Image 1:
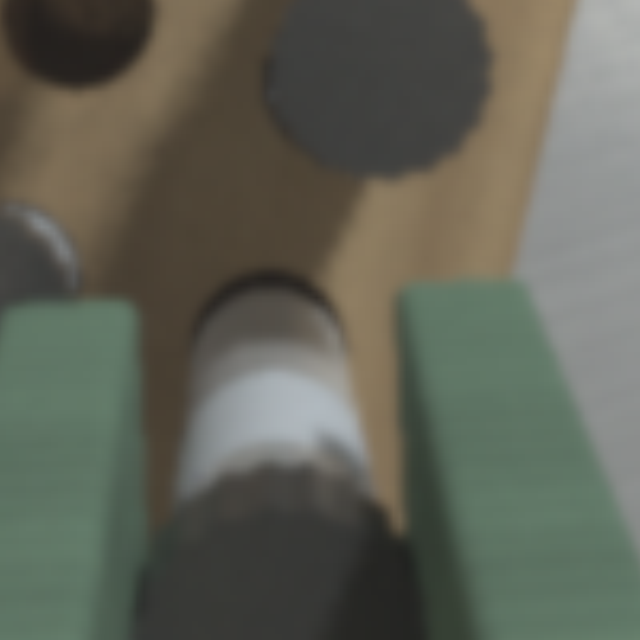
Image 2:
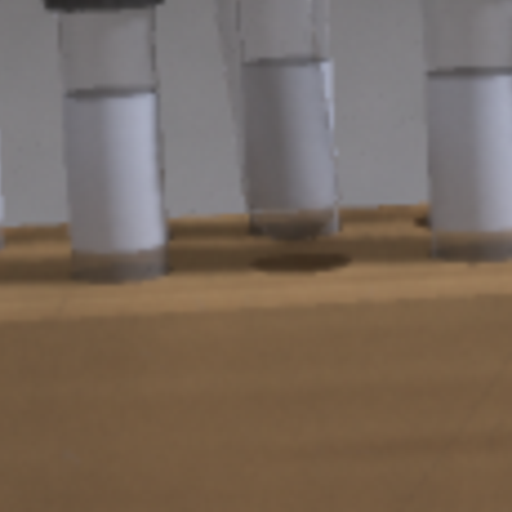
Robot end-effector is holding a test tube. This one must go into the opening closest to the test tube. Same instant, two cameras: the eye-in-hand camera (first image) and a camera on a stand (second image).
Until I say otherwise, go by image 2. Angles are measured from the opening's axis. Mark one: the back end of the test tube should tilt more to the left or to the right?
right
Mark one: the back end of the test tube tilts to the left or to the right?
left
